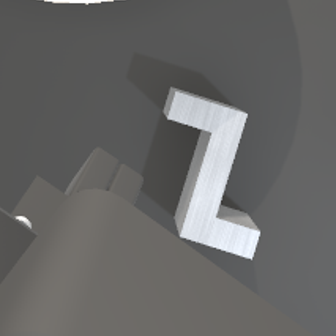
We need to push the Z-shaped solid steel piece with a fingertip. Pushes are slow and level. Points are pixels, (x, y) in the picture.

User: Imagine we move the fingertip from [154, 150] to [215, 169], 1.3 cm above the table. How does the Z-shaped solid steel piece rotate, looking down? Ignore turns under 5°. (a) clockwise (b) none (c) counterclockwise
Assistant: b
